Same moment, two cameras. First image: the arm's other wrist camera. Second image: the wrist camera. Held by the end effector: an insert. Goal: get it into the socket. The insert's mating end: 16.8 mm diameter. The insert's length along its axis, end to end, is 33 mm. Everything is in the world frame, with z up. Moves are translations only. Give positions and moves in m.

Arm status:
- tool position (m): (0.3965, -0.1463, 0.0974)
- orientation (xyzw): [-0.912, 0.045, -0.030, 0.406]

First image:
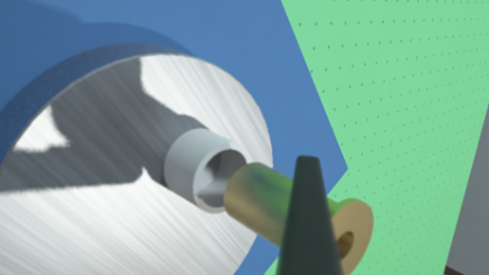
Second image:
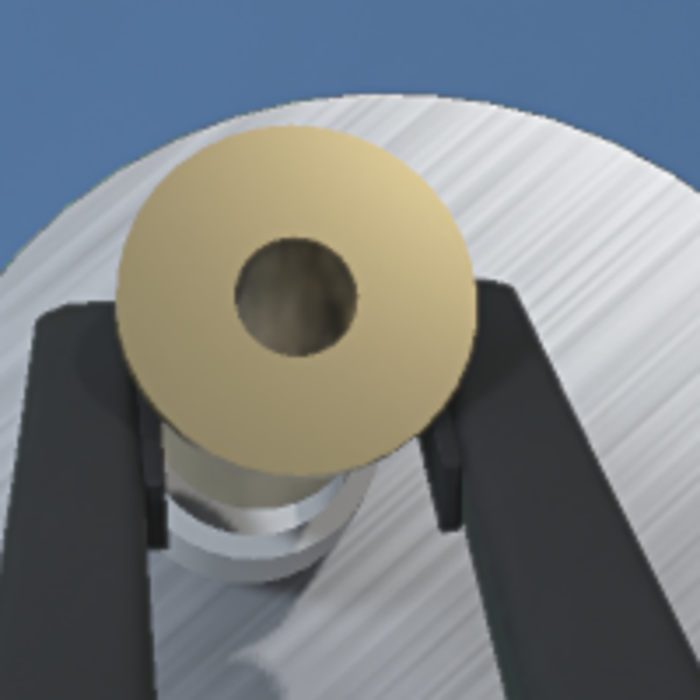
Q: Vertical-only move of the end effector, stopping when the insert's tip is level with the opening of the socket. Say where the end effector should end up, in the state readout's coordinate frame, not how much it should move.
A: (0.3965, -0.1463, 0.0873)
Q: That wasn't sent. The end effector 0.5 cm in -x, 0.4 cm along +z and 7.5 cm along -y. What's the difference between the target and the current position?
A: (-0.0050, -0.0750, 0.0040)
